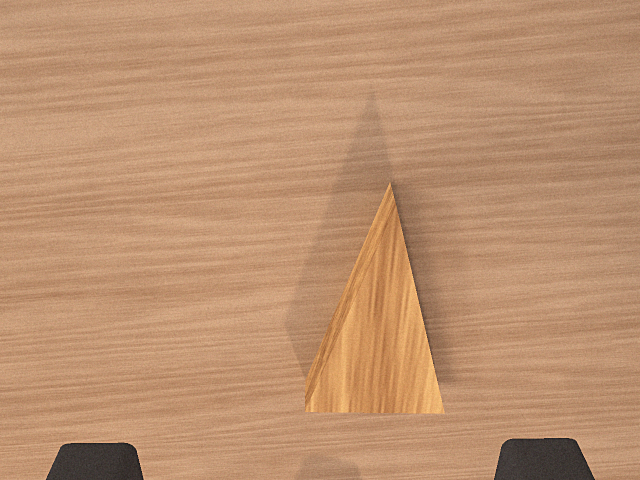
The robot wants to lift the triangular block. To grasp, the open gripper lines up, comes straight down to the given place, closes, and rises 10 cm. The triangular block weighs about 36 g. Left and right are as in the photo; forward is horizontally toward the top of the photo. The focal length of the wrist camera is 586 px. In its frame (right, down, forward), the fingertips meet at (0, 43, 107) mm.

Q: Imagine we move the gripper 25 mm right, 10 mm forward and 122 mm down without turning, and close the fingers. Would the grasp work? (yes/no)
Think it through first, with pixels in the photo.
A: Open fingertips: (297, 162) and (477, 160)
Their height above the table: 7 mm
Way in: clear.
Between the pads: nothing. They close 1 mm to the side of it.
Answer: no

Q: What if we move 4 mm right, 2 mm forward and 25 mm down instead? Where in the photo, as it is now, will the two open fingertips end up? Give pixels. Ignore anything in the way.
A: (190, 373) and (484, 370)

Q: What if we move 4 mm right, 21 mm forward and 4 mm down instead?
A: (153, 376) and (529, 372)

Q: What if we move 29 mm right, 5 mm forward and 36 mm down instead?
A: (305, 329) and (581, 327)

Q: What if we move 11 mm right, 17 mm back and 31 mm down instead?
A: (230, 416) and (493, 413)

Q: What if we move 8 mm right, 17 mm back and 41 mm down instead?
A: (225, 383) and (473, 380)
